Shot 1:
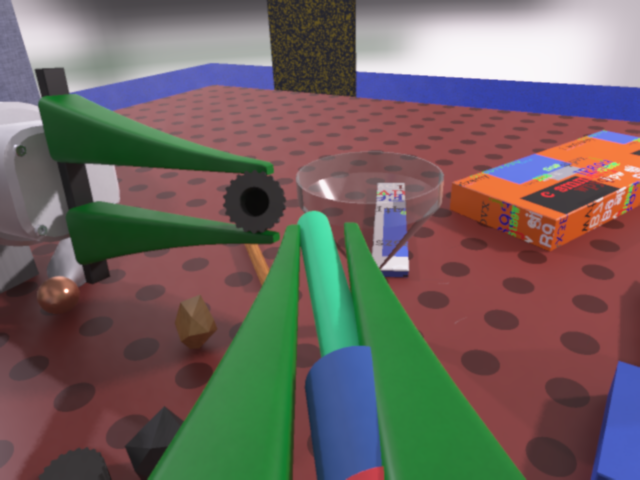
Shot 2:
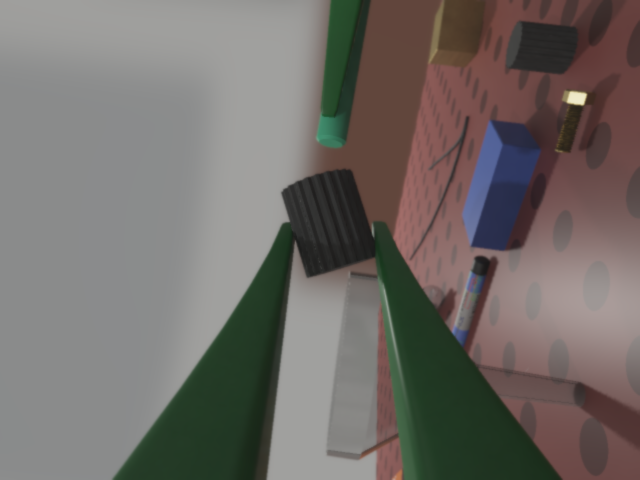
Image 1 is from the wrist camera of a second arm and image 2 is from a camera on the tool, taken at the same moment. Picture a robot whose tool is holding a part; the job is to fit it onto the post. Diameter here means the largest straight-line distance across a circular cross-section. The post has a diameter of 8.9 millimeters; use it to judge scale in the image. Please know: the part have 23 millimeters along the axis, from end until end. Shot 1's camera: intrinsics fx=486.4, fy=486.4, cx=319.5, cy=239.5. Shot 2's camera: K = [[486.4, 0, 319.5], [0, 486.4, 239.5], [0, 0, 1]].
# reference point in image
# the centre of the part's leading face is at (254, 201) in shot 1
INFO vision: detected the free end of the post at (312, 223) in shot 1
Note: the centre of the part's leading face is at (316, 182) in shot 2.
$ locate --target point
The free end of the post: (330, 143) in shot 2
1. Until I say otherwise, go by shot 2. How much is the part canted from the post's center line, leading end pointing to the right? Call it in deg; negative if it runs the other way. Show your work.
Leading end at (316, 182)
20 mm back along its center line: (339, 256)
If it were straight, that would be at (302, 258)
The difference has a component of 35.7 px to the right
At about 3.93 px/mm, that's 35.7 / 3.93 = 9.1 mm
Its rear end leans asin(9.1 / 20) = 27° that way, so its leading end points to the left
So: -27
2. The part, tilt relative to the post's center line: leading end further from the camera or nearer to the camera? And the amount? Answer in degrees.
0°
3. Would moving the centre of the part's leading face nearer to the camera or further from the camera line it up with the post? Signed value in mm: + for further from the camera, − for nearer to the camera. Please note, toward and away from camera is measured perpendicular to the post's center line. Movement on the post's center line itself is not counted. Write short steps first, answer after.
Shot 2: leading end at (316, 182), post at (330, 143)
Shot 1: leading end at (254, 201), post at (312, 223)
Let g be the gap along the axis, d the offset away from shot 2's camera, and s the offset to the right in shot 2
s ≈ -1.9 mm
In shot 2 it looks 10.4 mm out along the axis: 0.95 g + 0.32 d = 10.4
In shot 1 it looks -15.7 mm across the axis (right is positive): 1.0 d - 0.1 s = -15.7
Solving: g = 16.3 mm, d = -15.9 mm
So: +15.9
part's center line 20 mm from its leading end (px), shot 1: (258, 203)
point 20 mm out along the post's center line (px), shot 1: (305, 194)
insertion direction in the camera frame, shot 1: [0.13, 0.49, -0.86]
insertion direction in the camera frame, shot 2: [0.17, -0.98, 0.13]
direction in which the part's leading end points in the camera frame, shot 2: [-0.29, -0.95, 0.10]
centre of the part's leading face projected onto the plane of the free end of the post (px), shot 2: (327, 122)
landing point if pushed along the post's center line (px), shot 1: (254, 226)
